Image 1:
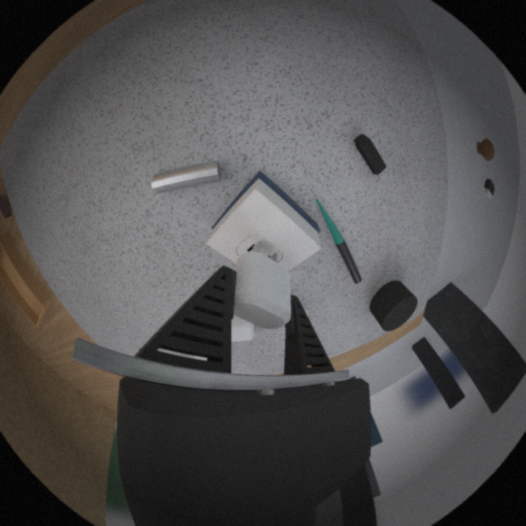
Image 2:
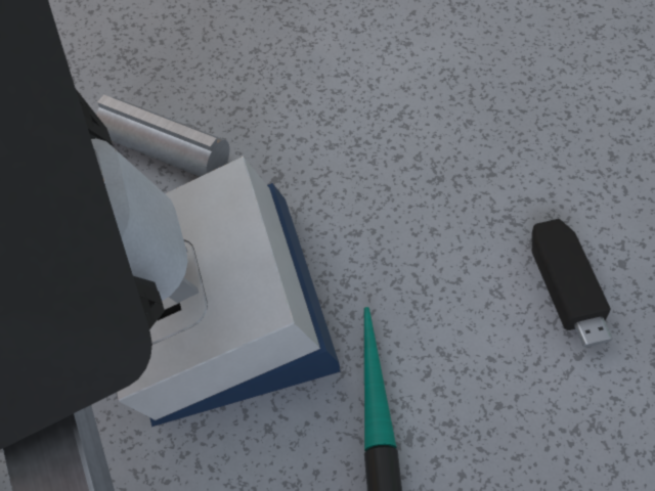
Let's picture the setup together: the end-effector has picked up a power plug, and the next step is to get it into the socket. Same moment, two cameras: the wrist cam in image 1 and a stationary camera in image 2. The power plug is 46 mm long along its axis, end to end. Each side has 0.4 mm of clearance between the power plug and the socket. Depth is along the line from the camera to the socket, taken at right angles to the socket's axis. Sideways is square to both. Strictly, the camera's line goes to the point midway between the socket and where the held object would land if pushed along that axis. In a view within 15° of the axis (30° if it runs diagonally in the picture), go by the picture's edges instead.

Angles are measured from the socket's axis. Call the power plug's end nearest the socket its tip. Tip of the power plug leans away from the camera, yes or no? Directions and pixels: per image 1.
No
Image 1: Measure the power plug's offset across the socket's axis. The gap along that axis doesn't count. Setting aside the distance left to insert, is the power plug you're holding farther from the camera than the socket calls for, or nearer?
Nearer
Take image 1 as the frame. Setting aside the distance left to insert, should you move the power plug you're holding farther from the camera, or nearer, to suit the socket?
Farther
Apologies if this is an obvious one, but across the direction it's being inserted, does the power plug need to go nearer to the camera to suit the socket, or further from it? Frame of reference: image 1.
further
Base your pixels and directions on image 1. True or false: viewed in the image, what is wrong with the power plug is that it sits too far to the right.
True
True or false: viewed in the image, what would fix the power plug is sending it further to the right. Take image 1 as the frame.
False
